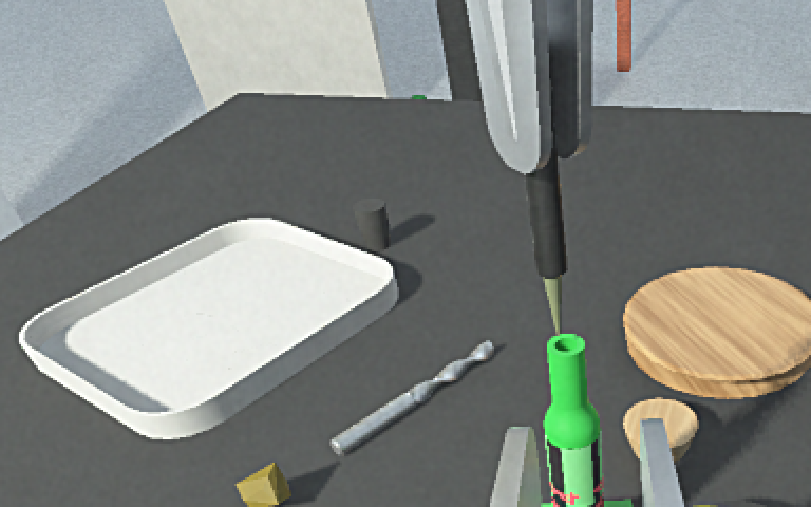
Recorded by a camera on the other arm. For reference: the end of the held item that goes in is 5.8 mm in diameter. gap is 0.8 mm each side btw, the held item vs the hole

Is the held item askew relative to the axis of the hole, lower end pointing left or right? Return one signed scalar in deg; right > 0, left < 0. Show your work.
Lower end at [558, 334]
50 mm back along its center line: [542, 179]
If it were straight, that would be at [545, 179]
The difference has a component of 2.7 px left
At about 3.77 px/mm, that's 2.7 / 3.77 = 0.7 mm
Its rear end leans asin(0.7 / 50) = 1° that way, so its lower end points right
Answer: 1
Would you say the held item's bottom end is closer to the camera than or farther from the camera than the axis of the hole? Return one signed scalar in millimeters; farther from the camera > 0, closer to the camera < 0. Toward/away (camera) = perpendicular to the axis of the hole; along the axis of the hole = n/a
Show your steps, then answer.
Lower end at [558, 334], hole at [565, 344]
Gap along the axis ≈ 5.4 mm
Pushed straight in, it lands at [559, 348]
Its miss has a component of 3.1 px closer to the camera
Scale that way ≈ 1.86 px/mm
Offset = 3.1 / 1.86 = 1.7 mm
Answer: -1.7
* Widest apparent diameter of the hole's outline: 23 px
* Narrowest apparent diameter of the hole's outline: 13 px
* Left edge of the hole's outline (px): [554, 345]
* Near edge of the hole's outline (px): [566, 351]
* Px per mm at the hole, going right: 3.1
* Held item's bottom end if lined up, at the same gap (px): [564, 330]
